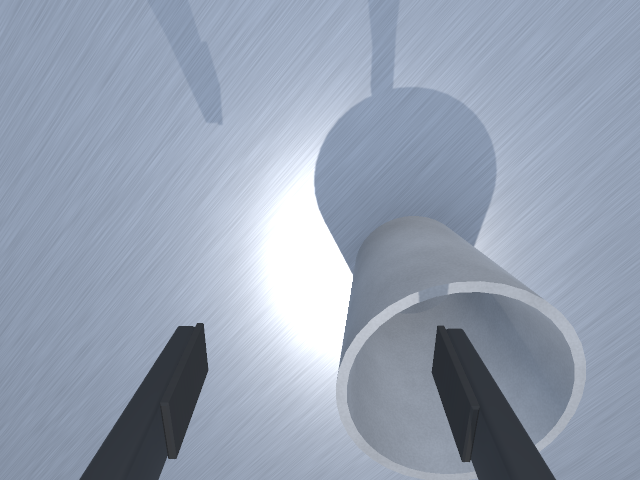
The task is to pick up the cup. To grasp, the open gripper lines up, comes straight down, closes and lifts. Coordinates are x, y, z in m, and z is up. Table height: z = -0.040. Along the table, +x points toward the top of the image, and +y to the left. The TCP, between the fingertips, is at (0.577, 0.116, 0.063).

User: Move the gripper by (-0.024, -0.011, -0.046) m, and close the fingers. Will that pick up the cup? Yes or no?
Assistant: Yes

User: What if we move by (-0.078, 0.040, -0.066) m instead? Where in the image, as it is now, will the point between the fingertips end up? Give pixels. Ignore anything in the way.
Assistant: (236, 402)

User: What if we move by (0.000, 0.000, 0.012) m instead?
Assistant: (319, 375)

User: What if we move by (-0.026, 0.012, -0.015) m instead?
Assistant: (284, 386)

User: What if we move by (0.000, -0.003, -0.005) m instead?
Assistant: (330, 336)
